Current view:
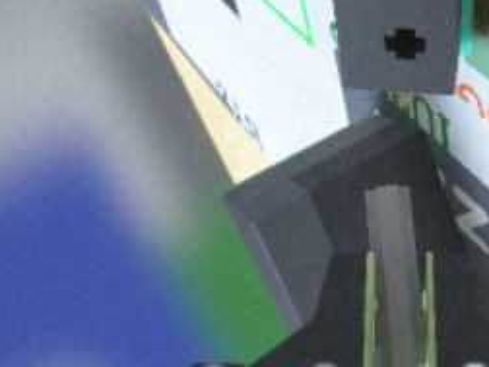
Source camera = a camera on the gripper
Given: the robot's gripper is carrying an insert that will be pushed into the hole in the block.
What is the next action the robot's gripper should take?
Tilt the insert's tail end 16° to the left and 24° nearer to the camera, pivoting on its tip. Roll it 2° anticlockwise, as seen from its tail end. Shift the insert 1.4 mm to the left and 7.5 mm nearer to the camera. Then slide it straight in.

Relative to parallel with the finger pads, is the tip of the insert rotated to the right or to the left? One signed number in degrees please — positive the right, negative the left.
-6

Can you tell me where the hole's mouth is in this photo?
[405, 44]

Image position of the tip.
[387, 190]

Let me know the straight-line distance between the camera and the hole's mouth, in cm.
13.8 cm

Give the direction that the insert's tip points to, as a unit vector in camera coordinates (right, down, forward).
[-0.10, -0.96, 0.27]

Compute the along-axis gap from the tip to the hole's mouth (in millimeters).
28.1 mm

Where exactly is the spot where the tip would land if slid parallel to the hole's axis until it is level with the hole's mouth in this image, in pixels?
[407, 74]
